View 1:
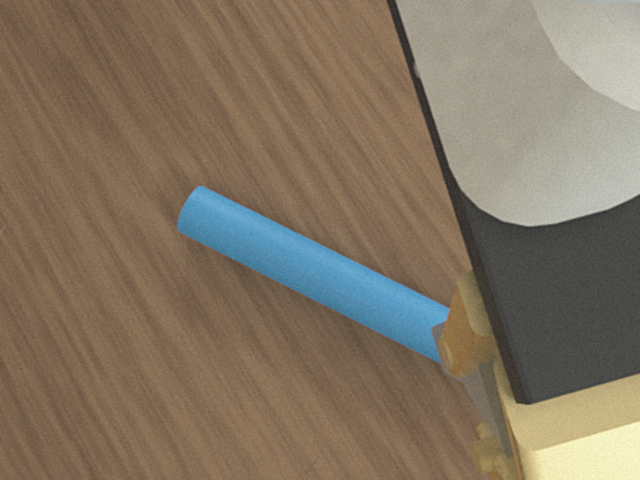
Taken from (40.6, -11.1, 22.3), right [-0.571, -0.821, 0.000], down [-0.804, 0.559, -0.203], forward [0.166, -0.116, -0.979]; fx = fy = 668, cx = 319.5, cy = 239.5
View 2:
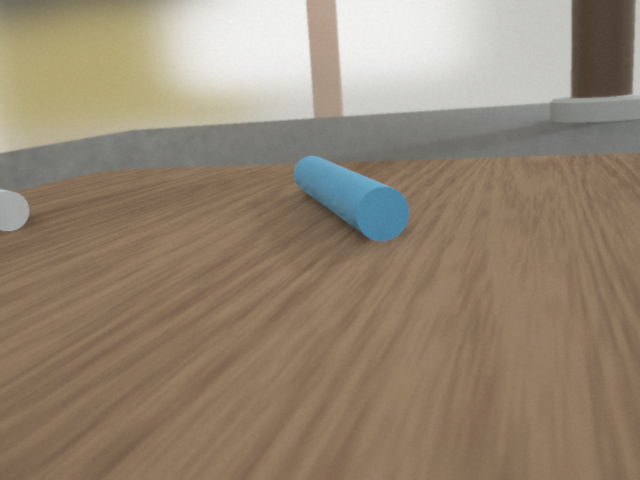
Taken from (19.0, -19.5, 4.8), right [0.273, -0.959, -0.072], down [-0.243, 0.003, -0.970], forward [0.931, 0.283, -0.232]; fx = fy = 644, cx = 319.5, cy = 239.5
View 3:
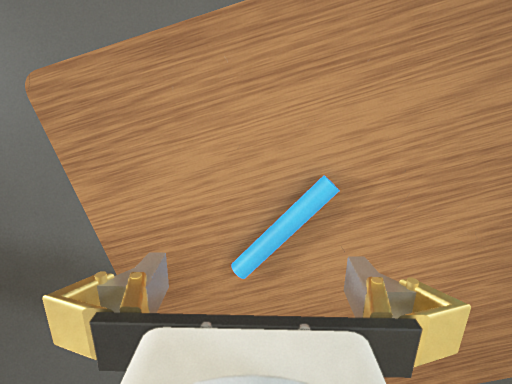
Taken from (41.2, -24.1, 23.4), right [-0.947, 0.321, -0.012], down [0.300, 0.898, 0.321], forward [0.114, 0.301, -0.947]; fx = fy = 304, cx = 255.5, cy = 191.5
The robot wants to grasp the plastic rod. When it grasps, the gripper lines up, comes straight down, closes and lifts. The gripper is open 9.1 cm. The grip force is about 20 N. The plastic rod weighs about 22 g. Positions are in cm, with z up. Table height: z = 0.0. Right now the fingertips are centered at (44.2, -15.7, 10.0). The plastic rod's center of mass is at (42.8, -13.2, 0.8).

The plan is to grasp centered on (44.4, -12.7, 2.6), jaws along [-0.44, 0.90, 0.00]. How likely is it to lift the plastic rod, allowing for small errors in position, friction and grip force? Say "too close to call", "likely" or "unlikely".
unlikely
